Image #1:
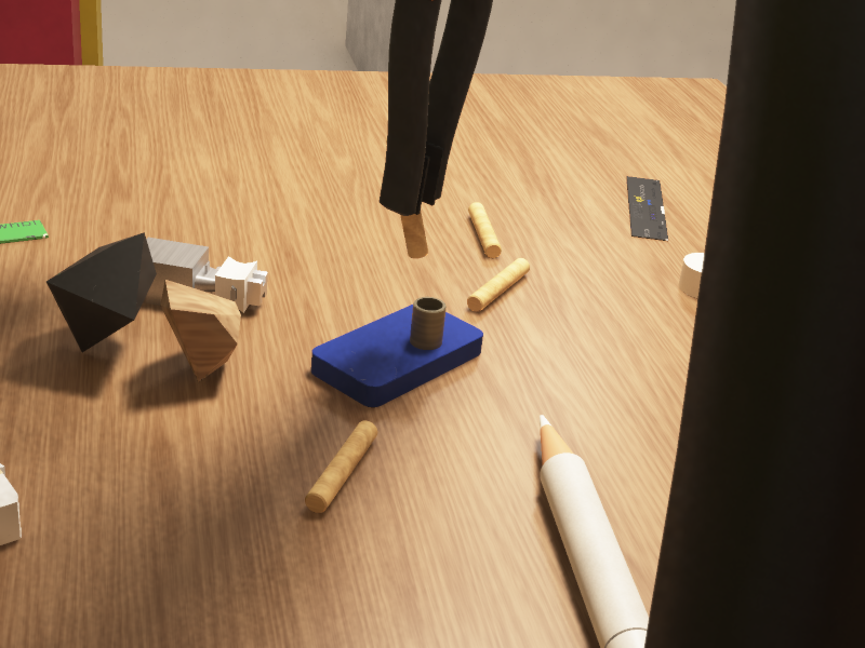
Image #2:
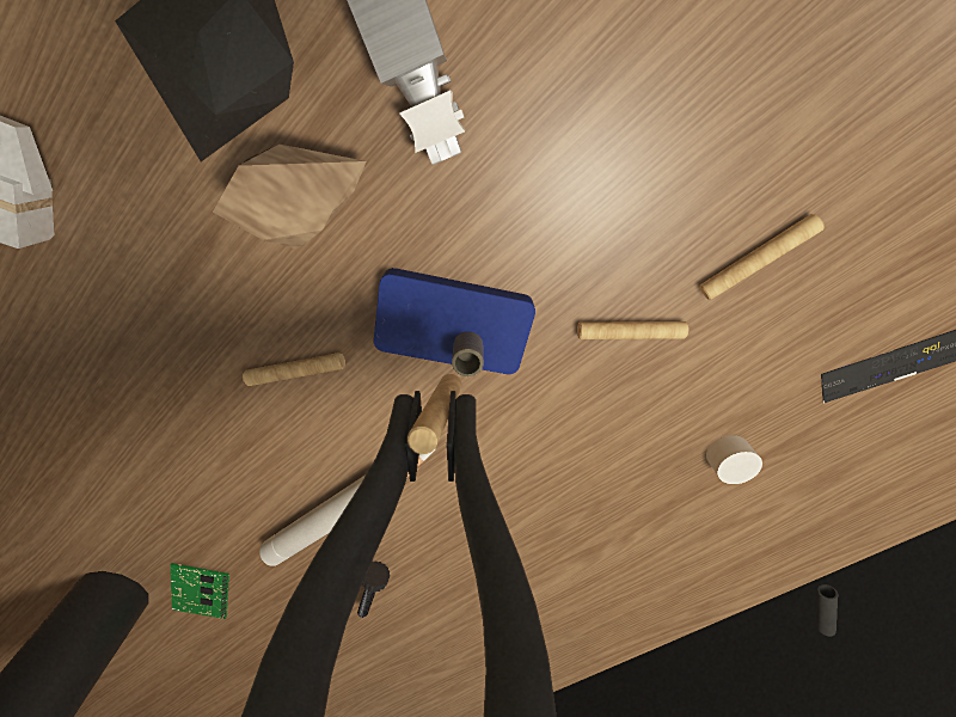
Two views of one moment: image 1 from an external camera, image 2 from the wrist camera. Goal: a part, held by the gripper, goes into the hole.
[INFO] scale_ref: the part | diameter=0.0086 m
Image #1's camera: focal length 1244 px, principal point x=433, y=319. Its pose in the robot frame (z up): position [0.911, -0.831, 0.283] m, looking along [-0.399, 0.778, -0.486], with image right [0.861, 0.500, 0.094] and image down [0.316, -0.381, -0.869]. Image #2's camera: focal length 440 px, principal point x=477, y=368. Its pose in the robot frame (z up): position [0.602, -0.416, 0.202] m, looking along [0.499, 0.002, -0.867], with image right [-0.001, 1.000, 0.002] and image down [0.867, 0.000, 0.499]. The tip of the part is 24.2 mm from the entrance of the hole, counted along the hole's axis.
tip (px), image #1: x=418, y=254
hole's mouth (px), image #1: x=429, y=304
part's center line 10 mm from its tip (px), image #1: x=414, y=232
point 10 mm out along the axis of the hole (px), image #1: x=432, y=283
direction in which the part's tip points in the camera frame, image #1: [0.16, 0.88, 0.46]
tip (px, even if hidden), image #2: x=451, y=383
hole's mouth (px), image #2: x=467, y=363
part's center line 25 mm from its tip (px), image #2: x=439, y=406
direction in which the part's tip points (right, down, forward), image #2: [0.10, -0.28, 0.96]
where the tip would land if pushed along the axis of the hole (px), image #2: x=453, y=354
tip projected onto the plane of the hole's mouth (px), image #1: x=413, y=306
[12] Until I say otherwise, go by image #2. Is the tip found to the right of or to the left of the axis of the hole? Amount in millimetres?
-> 6 mm left
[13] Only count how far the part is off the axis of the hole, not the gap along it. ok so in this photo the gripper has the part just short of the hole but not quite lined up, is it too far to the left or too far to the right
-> too far to the left
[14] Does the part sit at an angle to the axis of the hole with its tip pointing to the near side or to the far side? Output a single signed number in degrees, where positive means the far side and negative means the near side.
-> +13
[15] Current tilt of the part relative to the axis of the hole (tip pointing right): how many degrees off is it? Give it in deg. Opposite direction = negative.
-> +7
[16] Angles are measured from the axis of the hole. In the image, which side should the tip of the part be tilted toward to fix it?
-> Left
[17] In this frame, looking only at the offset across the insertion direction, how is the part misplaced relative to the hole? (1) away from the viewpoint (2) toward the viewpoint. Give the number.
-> 2
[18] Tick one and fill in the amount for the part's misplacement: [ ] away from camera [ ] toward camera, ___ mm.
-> Toward camera, 4 mm
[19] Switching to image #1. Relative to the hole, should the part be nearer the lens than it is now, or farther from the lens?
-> Farther
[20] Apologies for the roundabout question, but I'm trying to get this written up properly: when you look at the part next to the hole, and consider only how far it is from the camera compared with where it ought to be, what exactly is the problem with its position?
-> It's too close to the camera
